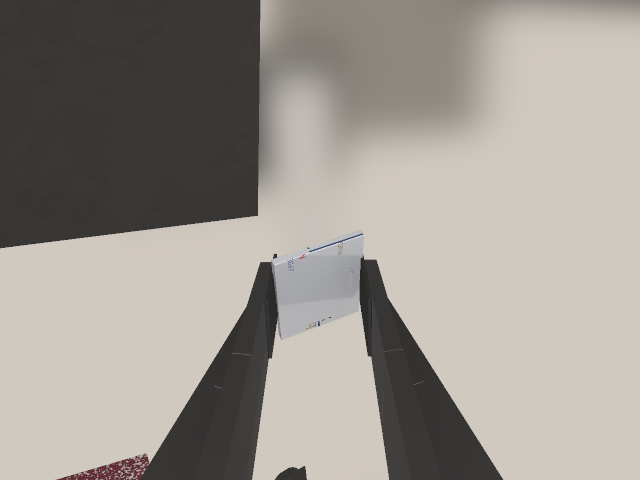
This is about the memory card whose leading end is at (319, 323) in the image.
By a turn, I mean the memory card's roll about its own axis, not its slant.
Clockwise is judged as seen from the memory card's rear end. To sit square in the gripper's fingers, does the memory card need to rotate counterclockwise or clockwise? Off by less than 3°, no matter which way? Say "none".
Clockwise
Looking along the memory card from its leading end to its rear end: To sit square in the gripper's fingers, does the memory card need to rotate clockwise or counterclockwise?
Counterclockwise
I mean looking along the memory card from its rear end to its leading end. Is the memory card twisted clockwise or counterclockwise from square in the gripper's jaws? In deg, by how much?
Counterclockwise, 23.5°
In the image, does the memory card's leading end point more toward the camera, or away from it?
Away
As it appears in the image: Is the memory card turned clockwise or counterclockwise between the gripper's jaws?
Counterclockwise
